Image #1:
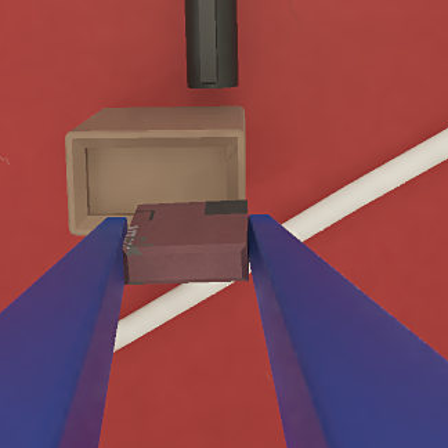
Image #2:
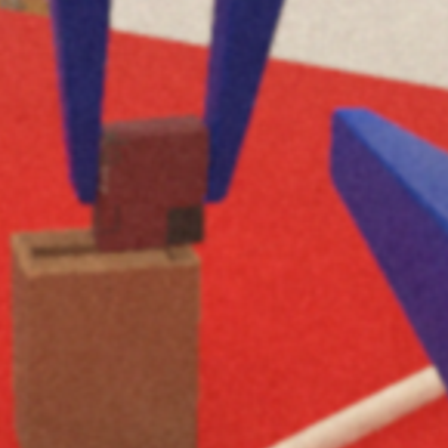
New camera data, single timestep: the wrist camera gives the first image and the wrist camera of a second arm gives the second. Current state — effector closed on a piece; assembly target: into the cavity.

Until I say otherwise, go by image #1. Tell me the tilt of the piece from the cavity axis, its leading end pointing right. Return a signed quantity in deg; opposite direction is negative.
0.3
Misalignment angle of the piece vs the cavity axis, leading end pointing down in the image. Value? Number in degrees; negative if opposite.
-5.5
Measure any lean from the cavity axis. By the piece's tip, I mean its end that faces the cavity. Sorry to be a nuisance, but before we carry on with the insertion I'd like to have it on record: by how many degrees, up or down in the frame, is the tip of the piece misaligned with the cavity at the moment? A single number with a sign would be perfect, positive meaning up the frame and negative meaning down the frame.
+5.5°
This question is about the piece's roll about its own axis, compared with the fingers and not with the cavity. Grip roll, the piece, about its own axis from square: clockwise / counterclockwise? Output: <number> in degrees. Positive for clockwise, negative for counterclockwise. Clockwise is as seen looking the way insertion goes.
-2.8
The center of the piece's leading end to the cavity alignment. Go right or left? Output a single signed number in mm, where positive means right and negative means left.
-7
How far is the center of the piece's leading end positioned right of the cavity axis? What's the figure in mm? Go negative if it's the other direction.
7
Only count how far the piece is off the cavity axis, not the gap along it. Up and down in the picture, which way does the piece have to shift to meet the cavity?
Up
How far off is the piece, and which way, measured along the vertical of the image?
5 mm toward the bottom
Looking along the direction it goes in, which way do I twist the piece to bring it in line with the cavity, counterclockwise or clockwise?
Twist it 2.6° clockwise.
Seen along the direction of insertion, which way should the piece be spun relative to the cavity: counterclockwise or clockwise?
It should be spun clockwise.
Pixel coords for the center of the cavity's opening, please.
(155, 184)
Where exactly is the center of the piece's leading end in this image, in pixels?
(193, 217)
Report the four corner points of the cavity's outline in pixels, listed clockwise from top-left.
(83, 149), (226, 148), (227, 218), (85, 218)
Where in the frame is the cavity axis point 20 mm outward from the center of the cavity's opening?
(142, 208)
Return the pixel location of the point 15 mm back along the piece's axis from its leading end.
(188, 247)
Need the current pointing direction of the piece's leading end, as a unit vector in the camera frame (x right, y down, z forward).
[0.11, -0.28, 0.95]
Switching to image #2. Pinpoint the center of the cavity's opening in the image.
(103, 246)
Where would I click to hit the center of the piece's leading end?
(147, 244)
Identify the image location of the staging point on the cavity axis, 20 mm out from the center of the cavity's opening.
(103, 141)
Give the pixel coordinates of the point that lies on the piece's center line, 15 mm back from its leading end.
(149, 167)
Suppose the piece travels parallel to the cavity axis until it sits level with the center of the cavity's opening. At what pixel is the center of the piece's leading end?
(147, 256)
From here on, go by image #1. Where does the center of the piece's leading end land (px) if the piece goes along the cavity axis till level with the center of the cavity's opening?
(194, 214)
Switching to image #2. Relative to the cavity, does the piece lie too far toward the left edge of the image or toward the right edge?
It lies too far toward the right edge.
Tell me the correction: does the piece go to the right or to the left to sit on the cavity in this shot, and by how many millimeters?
To the left, 8 millimeters
